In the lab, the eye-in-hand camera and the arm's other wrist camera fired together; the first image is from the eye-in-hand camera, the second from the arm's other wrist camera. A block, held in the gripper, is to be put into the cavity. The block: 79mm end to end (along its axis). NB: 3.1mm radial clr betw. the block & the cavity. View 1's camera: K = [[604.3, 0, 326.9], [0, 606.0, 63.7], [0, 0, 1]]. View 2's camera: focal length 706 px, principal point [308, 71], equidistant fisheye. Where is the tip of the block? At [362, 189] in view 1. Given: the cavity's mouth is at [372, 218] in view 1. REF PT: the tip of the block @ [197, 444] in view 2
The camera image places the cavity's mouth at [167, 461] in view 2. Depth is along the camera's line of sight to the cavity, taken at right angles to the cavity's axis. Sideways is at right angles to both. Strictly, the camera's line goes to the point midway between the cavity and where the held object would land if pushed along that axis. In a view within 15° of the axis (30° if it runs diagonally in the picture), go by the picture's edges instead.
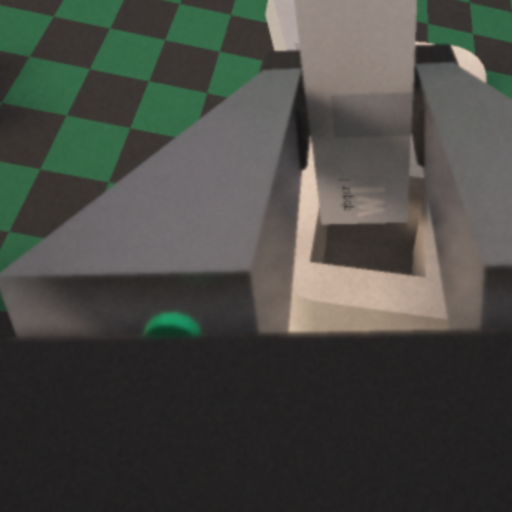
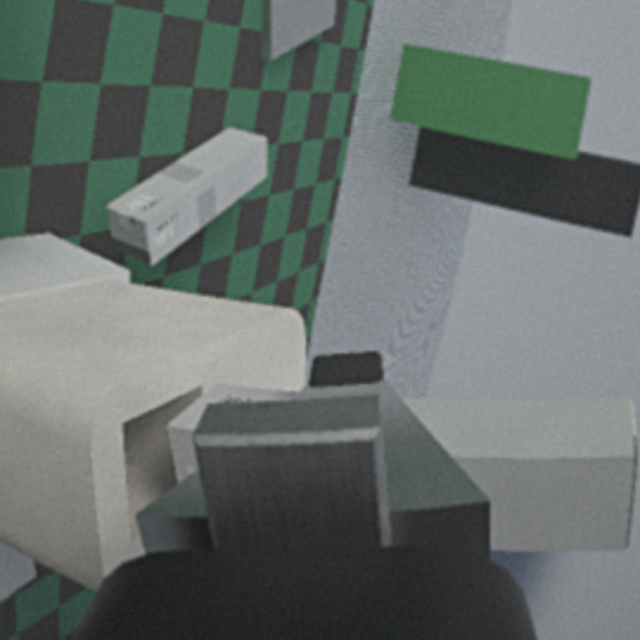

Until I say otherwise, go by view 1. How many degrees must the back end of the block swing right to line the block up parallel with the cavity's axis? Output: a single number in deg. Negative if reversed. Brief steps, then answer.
Tip at [362, 189]
50 mm back along its center line: [356, 16]
If it were straight, that would be at [373, 30]
The difference has a component of 19.1 px left
At about 5.78 px/mm, that's 19.1 / 5.78 = 3.3 mm
Its back end leans asin(3.3 / 50) = 4° that way, so its tip points right
Final answer: 4

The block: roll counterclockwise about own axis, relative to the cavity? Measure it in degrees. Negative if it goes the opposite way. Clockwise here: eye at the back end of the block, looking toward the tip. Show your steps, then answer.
Across its tip, its midline runs from [324, 190] to [401, 188]
Matched to the cavity, that would run from [325, 186] to [401, 192]
So it's rolled about 8° counterclockwise
Final answer: 8

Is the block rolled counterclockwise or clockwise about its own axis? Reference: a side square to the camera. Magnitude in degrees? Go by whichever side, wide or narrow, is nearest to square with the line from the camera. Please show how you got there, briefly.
Across its tip, its midline runs from [324, 190] to [401, 188]
Square to the camera, that would run from [324, 190] to [401, 188]
So it's rolled about 0°
Final answer: 0°

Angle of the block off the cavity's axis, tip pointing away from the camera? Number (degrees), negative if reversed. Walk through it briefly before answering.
Tip at [362, 189]
50 mm back along its center line: [356, 16]
If it were straight, that would be at [373, 30]
The difference has a component of 13.1 px away from the camera
At about 3.91 px/mm, that's 13.1 / 3.91 = 3.4 mm
Its back end leans asin(3.4 / 50) = 4° that way, so its tip points towards the camera
Final answer: -4

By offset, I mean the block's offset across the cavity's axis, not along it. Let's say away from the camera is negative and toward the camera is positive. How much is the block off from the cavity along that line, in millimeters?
-4.9 mm

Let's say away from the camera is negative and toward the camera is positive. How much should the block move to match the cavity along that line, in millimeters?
+4.9 mm
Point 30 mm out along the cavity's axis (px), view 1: [379, 138]
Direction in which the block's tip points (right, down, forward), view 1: [0.06, 0.74, 0.67]
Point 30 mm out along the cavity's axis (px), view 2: [310, 499]
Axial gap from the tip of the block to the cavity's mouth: 3.8 mm
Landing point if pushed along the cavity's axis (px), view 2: [181, 440]
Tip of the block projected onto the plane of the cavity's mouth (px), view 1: [362, 198]

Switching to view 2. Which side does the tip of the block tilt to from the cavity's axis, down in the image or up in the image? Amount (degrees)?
Down, 5°

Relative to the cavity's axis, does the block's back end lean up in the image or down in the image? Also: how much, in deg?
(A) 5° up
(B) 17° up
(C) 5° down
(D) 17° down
A
